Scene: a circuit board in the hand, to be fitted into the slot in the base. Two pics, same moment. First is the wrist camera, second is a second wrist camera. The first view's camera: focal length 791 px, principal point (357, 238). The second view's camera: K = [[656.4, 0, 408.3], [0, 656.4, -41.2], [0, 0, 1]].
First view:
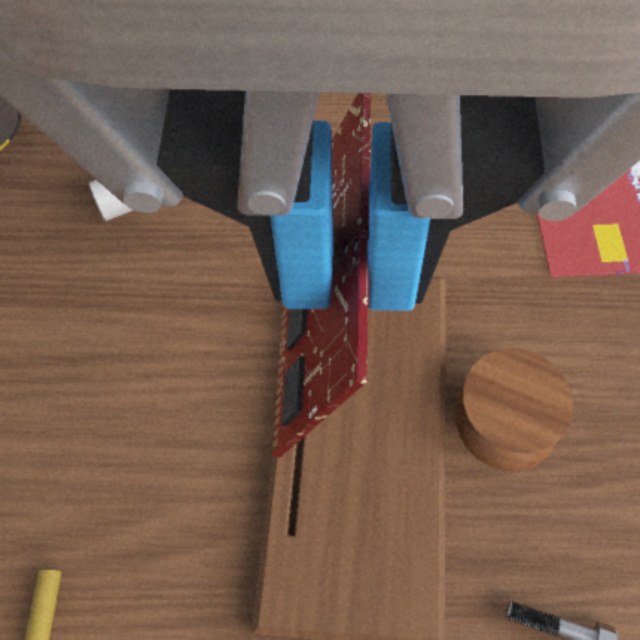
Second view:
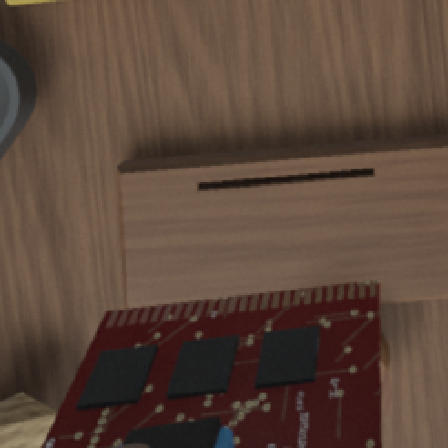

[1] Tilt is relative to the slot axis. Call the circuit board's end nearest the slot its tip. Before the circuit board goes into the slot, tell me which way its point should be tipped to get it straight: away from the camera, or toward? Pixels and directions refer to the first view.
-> Toward
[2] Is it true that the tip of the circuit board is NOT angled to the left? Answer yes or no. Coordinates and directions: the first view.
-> no
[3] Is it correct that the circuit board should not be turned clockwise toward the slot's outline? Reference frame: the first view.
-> No
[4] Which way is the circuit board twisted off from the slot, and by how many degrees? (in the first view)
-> Counterclockwise, 2.9°
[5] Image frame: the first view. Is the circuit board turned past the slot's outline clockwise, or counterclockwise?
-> counterclockwise
